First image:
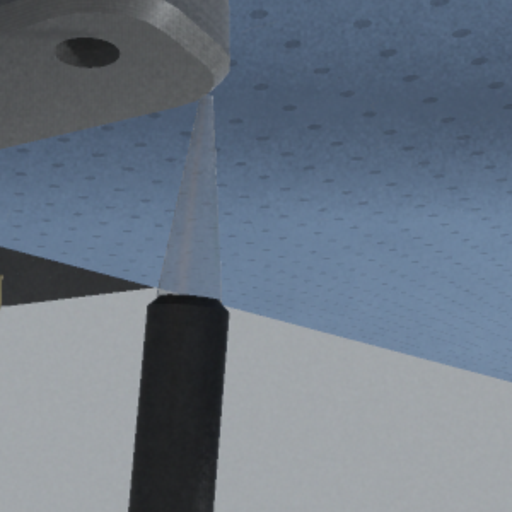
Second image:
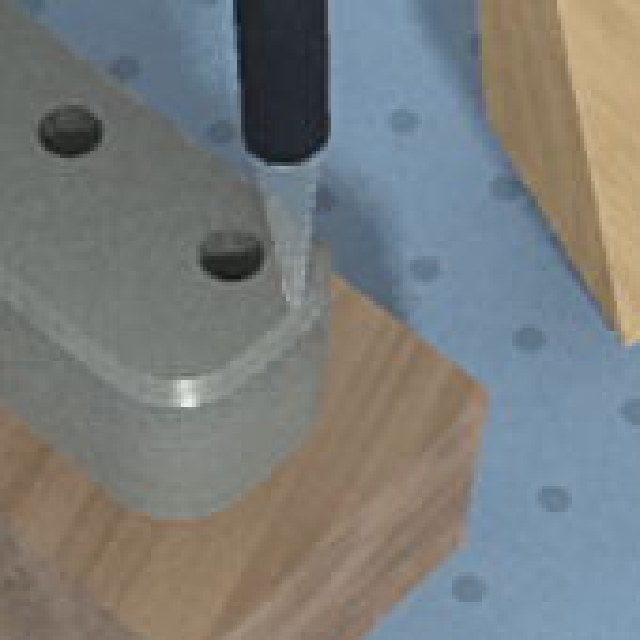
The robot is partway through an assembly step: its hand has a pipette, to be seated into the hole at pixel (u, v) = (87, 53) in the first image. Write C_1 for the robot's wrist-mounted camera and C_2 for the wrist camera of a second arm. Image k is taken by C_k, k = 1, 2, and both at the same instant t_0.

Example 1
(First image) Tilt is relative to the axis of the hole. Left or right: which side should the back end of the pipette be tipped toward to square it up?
Right
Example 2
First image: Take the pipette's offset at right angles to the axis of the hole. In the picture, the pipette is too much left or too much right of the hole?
Too much right
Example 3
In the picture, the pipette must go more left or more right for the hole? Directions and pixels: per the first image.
More left
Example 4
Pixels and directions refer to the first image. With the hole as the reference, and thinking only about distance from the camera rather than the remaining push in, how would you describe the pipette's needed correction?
Further from the camera
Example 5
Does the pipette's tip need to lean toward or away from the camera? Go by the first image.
It needs to lean away from the camera.
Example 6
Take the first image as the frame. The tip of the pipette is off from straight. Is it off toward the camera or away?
toward
